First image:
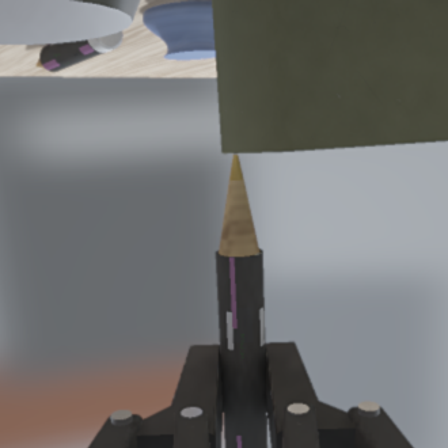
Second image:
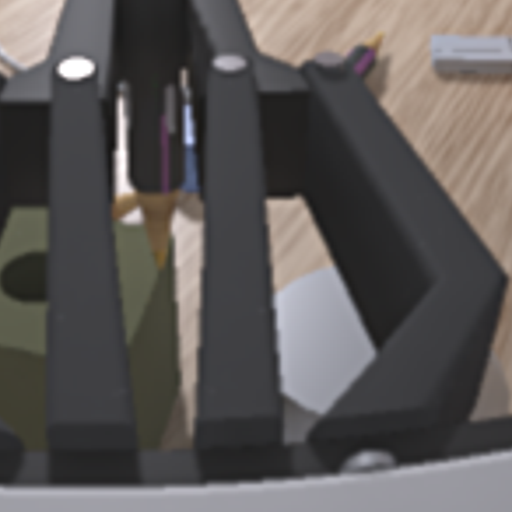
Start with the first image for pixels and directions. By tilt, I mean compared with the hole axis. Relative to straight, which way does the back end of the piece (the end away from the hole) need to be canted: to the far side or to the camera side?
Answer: Camera side

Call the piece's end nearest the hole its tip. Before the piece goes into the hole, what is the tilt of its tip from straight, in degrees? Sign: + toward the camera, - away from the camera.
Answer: +3°

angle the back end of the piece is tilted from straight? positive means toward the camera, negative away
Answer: -3°

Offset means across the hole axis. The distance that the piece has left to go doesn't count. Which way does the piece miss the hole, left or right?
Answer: left

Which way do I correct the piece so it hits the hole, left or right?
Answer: right

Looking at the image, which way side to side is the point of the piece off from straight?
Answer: Right

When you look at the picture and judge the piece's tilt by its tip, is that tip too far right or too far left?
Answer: The tip is too far right.
